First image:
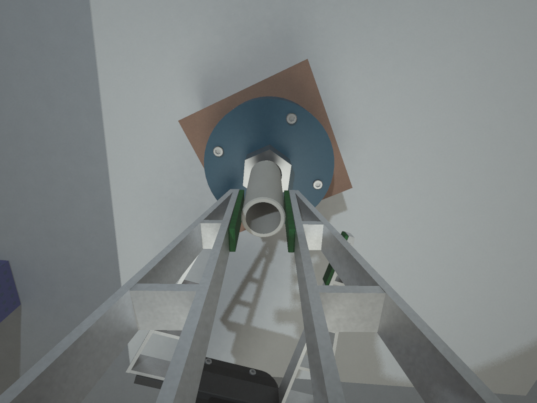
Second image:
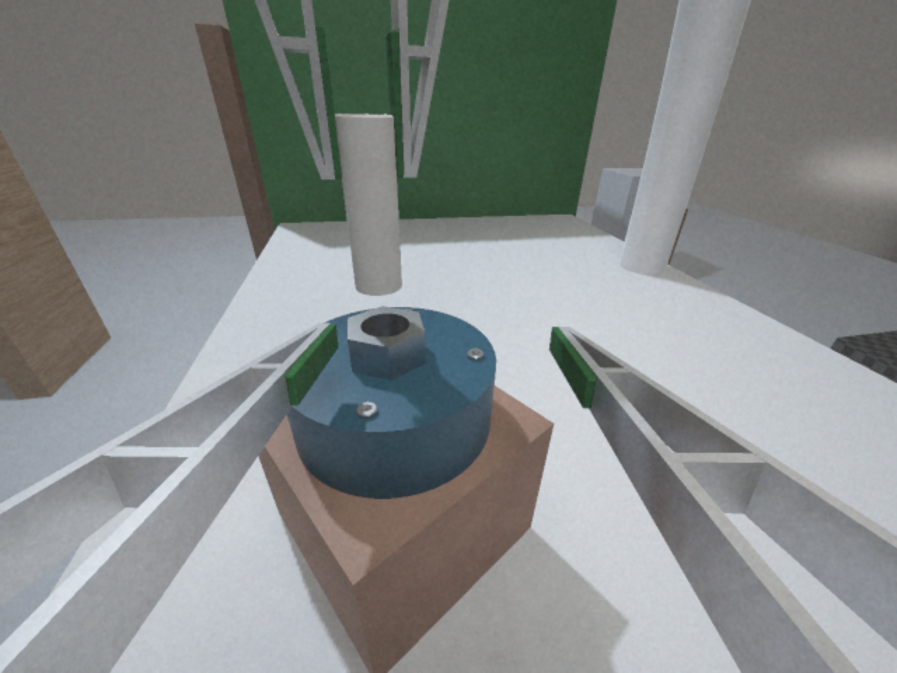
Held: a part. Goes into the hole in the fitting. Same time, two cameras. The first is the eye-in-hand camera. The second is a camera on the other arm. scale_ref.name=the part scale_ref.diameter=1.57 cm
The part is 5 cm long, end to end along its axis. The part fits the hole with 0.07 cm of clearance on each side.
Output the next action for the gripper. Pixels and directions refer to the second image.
Shift the part 1.0 mm right and 3.9 mm toward the camera. Then slide it straight in.
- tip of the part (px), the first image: (265, 175)
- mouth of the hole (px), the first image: (266, 175)
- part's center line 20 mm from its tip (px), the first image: (264, 189)
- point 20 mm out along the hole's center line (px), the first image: (266, 187)
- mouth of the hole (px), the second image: (385, 324)
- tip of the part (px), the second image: (378, 285)
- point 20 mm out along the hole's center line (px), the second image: (380, 270)
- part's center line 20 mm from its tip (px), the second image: (373, 226)
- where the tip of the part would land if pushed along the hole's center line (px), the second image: (381, 319)
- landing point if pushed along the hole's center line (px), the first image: (265, 168)
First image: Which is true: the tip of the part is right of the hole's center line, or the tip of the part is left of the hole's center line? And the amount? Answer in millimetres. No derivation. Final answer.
left, 0.7 mm
